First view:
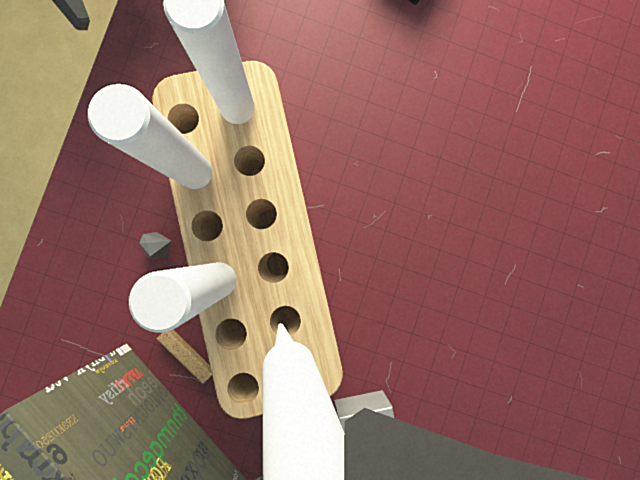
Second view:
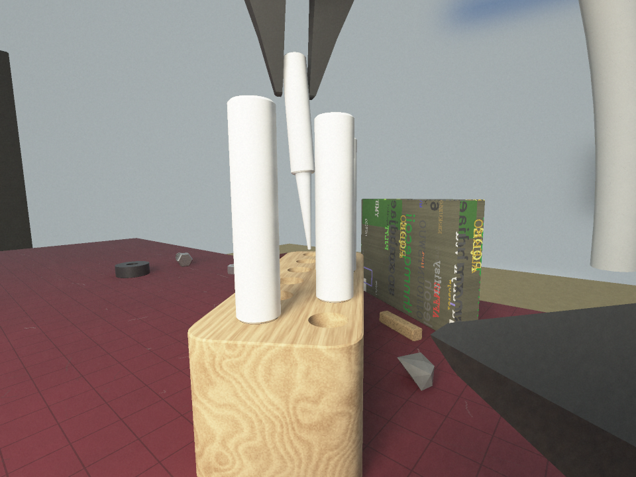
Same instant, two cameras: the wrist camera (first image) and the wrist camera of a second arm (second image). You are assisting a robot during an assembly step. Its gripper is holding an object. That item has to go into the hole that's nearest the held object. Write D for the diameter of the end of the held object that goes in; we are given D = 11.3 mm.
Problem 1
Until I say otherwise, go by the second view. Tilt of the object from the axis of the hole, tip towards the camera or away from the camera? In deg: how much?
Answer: 5° towards
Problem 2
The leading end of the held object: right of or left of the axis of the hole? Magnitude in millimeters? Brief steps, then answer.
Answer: Tip at (309, 249), hole at (306, 261)
Gap along the axis ≈ 8.6 mm
Pushed straight in, it lands at (309, 261)
Its miss has a component of 2.9 px right
Scale that way ≈ 1.41 px/mm
Offset = 2.9 / 1.41 = 2.1 mm
Answer: 2.1 mm right
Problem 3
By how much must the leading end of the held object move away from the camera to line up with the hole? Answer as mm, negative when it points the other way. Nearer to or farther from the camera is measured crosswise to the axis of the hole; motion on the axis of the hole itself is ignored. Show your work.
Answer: Tip at (309, 249), hole at (306, 261)
Gap along the axis ≈ 8.6 mm
Pushed straight in, it lands at (309, 261)
Its miss has a component of 0.0 px towards the camera
Scale that way ≈ 0.28 px/mm
Offset = 0.0 / 0.28 = 0.0 mm
Answer: 0.0
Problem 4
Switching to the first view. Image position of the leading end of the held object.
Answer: (280, 326)
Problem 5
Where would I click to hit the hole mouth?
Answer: (285, 321)
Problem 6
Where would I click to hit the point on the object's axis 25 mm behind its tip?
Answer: (283, 341)
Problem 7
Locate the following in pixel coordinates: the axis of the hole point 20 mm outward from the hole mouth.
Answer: (283, 329)
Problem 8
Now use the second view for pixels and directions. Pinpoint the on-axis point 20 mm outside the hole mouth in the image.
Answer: (306, 233)
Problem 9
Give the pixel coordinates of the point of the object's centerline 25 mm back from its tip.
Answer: (306, 213)
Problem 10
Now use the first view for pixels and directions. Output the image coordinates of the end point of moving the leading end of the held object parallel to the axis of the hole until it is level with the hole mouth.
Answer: (281, 322)
